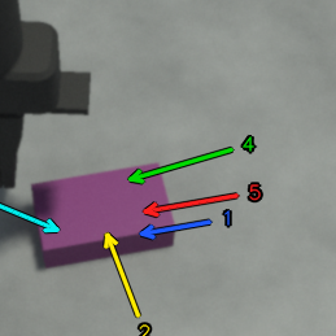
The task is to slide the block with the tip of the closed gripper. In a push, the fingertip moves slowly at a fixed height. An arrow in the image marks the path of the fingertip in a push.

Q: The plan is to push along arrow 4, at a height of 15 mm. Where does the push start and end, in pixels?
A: From (231, 149) to (130, 179)

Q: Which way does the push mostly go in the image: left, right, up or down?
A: left

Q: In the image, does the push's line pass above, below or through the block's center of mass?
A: Above it

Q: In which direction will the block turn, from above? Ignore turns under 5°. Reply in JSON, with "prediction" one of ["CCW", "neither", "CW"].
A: {"prediction": "CCW"}
